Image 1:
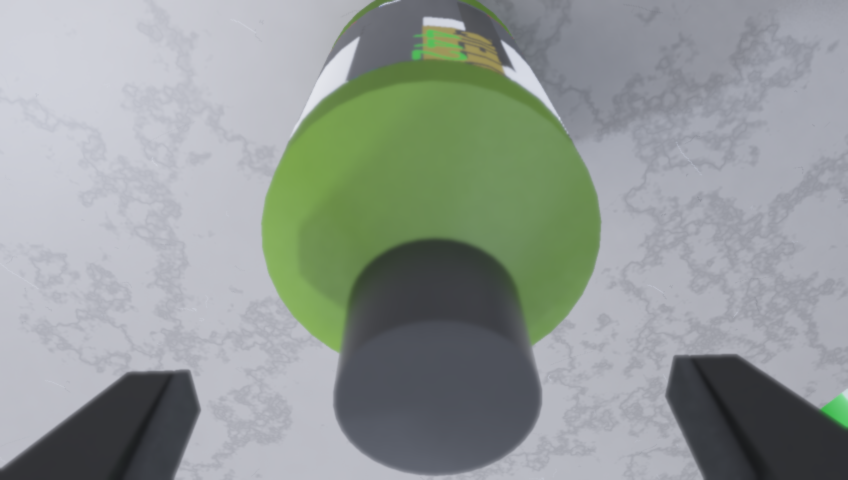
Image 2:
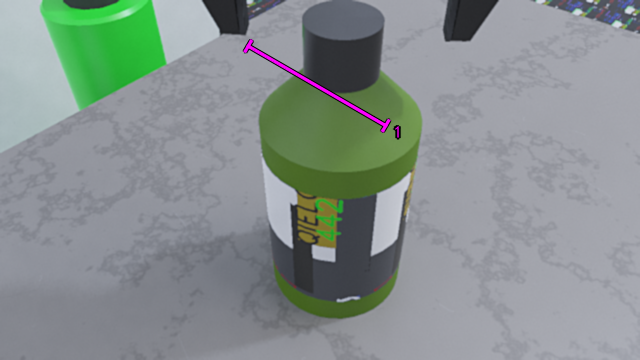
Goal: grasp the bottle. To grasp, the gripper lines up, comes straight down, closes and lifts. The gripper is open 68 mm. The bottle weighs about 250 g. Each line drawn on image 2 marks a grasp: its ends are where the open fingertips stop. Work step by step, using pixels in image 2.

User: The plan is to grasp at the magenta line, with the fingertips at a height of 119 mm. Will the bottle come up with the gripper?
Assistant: Open fingertips: (248, 46) and (385, 125)
Way in: clear.
The fingers overlap it by 18 mm from their tips.
They meet a corner or a slope.
That's too steep for friction to hold.
Answer: No.
